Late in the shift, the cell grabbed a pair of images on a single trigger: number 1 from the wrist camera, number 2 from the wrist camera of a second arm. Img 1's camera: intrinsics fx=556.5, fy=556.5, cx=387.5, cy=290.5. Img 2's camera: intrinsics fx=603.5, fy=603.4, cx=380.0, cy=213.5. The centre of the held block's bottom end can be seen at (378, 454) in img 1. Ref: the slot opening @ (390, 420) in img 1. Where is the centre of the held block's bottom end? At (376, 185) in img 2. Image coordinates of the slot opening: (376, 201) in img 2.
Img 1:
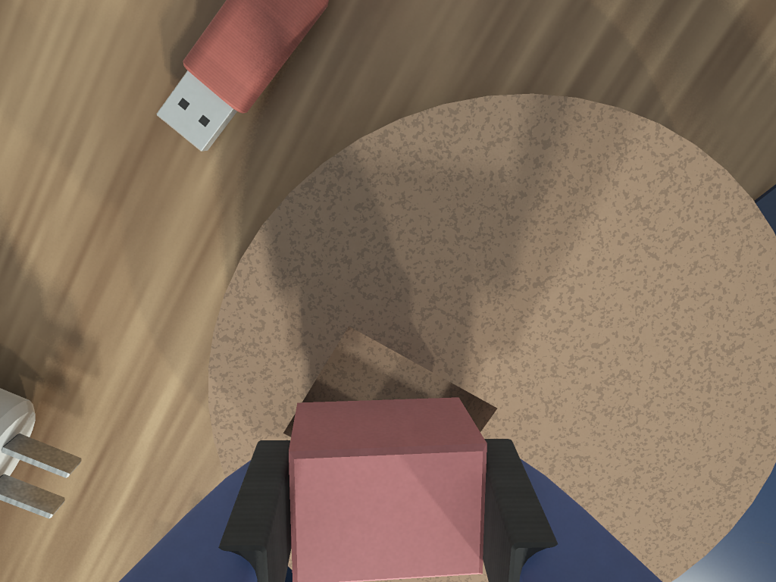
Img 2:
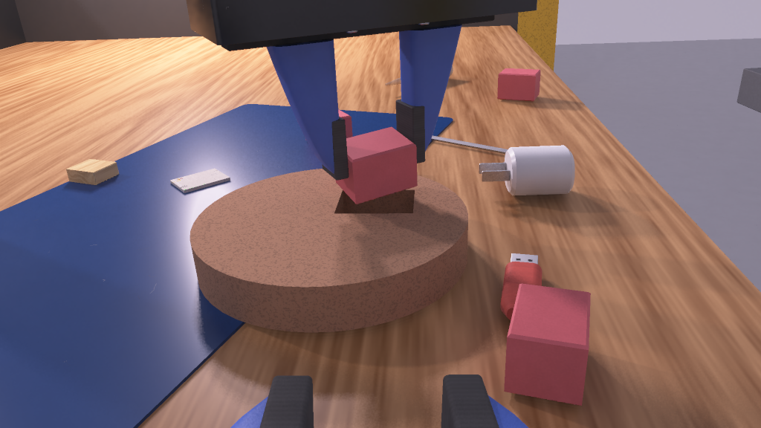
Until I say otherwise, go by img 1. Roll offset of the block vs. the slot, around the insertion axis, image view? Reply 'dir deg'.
ccw 31

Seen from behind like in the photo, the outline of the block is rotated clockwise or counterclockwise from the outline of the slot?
counterclockwise

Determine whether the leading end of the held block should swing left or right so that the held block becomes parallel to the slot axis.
Right

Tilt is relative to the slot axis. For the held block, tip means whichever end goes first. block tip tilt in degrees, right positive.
-4

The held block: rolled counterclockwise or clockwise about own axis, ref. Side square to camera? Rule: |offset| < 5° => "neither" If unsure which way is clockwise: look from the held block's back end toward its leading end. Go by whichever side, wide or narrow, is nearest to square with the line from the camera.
Clockwise

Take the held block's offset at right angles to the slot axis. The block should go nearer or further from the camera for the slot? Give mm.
Nearer, 4 mm.

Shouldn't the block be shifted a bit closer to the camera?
Yes

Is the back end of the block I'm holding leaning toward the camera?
Yes.

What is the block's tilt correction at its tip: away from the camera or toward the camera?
The tip needs 6° toward the camera.
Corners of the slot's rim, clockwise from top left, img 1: (348, 326), (497, 408), (427, 506), (283, 433)
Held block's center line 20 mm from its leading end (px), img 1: (387, 504)
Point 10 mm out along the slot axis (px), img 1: (391, 444)
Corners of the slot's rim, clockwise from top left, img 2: (342, 190), (414, 189), (413, 213), (334, 213)
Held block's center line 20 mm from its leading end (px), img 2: (373, 150)
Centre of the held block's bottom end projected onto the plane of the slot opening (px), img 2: (376, 197)
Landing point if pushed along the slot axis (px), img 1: (378, 438)

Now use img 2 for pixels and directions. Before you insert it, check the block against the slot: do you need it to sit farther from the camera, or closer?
Closer

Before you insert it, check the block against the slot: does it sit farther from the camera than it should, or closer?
Farther

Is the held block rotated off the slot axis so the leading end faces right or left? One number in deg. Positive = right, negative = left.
1
